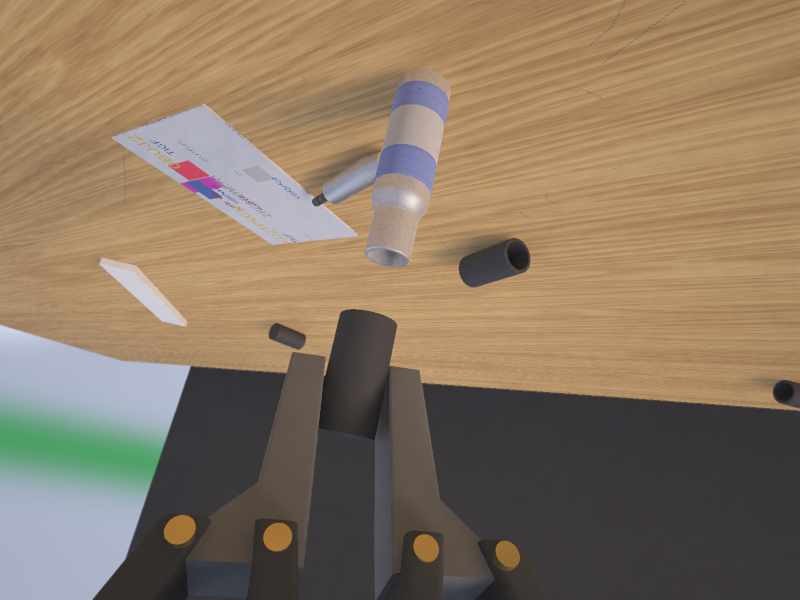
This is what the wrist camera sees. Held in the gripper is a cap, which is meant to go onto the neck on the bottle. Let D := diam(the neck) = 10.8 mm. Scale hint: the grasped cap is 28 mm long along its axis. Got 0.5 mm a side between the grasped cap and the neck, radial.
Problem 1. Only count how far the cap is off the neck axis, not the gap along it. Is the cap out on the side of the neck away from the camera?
Yes

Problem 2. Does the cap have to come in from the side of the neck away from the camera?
Yes

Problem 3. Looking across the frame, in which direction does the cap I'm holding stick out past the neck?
To the left.
